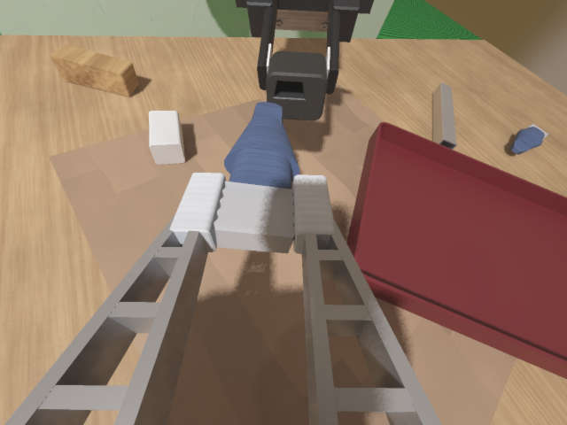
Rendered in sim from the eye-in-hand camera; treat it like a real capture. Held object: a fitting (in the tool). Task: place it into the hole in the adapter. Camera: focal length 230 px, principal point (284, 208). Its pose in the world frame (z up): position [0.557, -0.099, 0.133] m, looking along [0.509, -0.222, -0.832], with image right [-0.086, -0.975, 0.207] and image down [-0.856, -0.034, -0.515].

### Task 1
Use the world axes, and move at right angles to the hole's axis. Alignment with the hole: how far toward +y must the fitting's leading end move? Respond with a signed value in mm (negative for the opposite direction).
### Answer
-8.9
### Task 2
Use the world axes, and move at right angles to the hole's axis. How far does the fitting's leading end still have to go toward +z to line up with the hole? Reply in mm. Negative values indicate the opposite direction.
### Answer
5.8
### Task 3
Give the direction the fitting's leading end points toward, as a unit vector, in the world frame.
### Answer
[0.98, -0.13, -0.17]
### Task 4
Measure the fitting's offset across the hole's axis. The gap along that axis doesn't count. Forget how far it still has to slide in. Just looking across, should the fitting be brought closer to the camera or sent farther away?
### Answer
closer
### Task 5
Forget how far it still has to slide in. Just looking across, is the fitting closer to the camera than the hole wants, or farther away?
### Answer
farther away
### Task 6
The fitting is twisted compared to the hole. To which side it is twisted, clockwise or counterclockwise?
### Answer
Clockwise
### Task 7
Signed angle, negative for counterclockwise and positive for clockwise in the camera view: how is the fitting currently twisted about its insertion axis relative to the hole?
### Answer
8°
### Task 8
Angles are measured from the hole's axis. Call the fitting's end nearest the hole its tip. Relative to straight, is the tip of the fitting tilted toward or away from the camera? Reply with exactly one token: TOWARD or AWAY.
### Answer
AWAY
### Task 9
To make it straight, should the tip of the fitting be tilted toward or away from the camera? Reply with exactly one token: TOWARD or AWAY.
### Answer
TOWARD
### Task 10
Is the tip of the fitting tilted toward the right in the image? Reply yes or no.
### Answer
no
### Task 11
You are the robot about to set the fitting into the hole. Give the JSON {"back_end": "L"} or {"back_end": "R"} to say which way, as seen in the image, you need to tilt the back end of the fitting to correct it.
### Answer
{"back_end": "L"}
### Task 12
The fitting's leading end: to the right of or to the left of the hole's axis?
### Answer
left
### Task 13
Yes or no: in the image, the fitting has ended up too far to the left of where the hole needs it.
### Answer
Yes
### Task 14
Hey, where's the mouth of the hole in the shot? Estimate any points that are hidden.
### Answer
(289, 90)
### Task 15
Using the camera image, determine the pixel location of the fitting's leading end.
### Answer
(269, 105)
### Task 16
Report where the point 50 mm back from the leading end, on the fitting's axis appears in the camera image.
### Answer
(262, 164)
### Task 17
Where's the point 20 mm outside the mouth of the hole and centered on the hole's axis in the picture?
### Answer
(286, 111)
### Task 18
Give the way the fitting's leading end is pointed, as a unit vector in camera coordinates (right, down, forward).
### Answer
[0.01, -0.74, 0.67]
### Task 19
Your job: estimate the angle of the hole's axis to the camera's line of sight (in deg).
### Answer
27°
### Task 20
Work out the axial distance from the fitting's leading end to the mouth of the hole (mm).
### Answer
9.4 mm
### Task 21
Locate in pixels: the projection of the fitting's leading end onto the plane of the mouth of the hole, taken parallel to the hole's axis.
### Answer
(271, 96)
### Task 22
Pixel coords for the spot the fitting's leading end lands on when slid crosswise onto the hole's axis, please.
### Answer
(288, 99)
